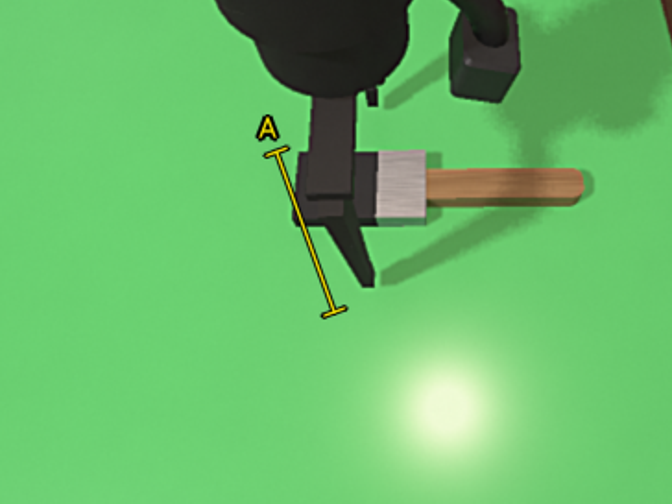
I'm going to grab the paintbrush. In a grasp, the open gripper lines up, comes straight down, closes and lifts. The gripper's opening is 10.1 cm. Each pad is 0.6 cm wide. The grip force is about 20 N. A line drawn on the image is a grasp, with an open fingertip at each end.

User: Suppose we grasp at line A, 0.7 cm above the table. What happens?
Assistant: It slips out as the fingers close.
